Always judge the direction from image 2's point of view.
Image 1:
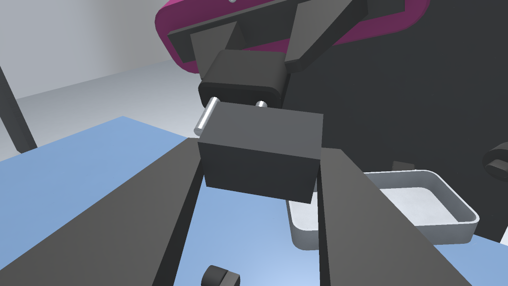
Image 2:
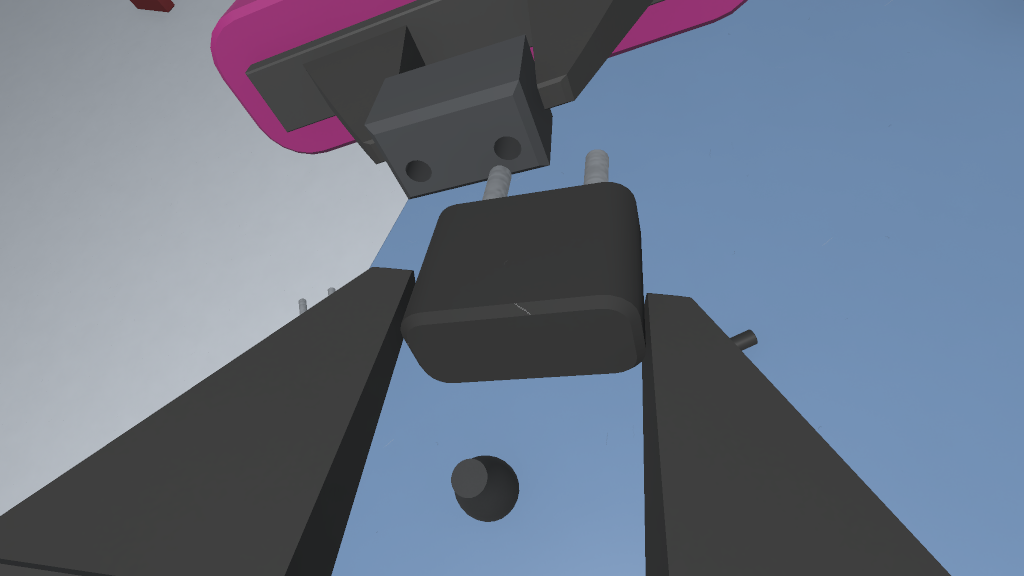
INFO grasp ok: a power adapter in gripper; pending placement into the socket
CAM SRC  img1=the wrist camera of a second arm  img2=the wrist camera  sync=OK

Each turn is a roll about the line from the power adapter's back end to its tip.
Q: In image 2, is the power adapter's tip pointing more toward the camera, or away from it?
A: Away

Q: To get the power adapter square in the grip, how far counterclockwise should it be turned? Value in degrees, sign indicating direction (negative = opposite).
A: -16
